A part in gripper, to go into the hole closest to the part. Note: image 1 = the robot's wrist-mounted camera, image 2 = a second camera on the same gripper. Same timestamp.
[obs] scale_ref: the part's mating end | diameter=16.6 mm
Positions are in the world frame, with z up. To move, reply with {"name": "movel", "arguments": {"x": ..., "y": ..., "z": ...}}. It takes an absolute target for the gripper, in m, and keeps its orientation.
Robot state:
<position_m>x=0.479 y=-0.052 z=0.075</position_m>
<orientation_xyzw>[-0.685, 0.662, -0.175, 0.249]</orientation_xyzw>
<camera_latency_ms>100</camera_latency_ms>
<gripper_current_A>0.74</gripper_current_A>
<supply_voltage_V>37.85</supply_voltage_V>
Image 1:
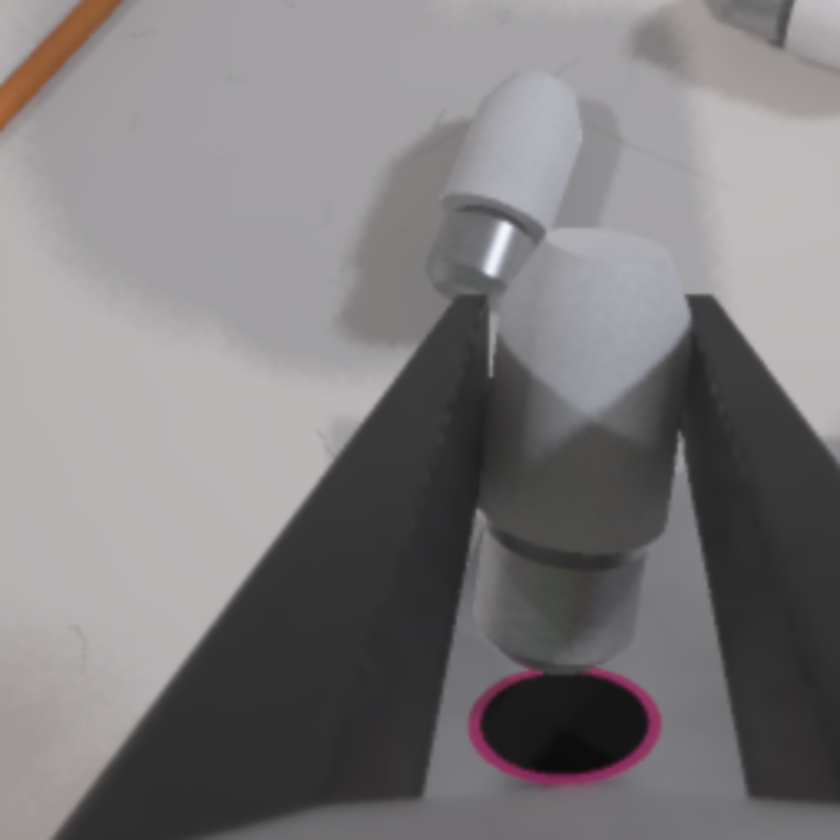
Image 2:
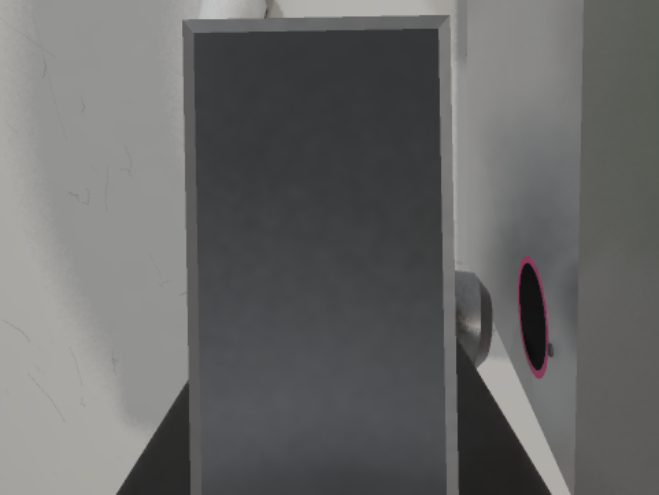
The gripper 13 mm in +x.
{"name": "movel", "arguments": {"x": 0.492, "y": -0.052, "z": 0.075}}

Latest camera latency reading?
100 ms
